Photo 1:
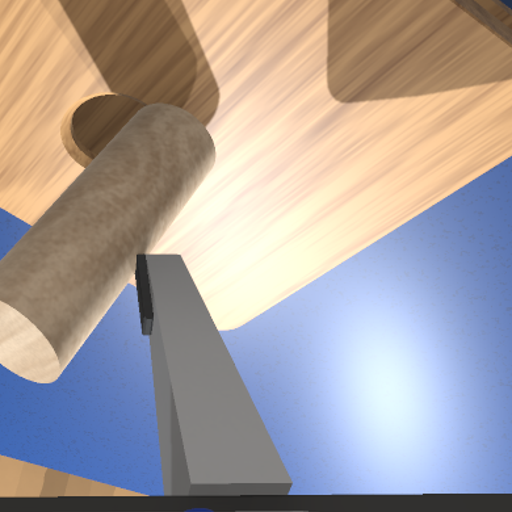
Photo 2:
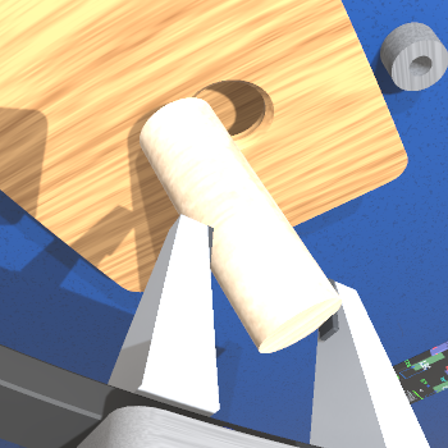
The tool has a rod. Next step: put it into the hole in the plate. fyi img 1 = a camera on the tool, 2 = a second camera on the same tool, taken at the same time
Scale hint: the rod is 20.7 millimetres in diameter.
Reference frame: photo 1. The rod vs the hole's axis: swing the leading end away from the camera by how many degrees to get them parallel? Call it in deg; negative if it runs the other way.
4
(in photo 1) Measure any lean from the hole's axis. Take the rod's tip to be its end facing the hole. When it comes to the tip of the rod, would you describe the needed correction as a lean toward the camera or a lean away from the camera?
Away
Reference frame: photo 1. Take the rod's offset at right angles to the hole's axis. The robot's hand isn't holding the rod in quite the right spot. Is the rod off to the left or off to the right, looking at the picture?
It's off to the right.
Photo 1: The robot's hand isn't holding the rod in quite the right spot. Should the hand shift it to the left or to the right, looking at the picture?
It should shift it to the left.
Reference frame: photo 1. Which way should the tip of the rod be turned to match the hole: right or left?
Left
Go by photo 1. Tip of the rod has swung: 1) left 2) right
2
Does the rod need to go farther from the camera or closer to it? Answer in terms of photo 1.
Farther from the camera, by 5.9 mm.
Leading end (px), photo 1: x=172, y=143
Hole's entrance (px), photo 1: x=113, y=137
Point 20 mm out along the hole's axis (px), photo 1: x=98, y=194
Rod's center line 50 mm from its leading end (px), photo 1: x=44, y=297
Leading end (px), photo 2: x=176, y=128
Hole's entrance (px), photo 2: x=228, y=118
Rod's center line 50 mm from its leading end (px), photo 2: x=275, y=286
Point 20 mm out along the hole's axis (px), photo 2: x=240, y=169
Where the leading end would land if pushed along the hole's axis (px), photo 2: x=174, y=115
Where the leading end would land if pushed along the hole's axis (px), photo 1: x=174, y=128
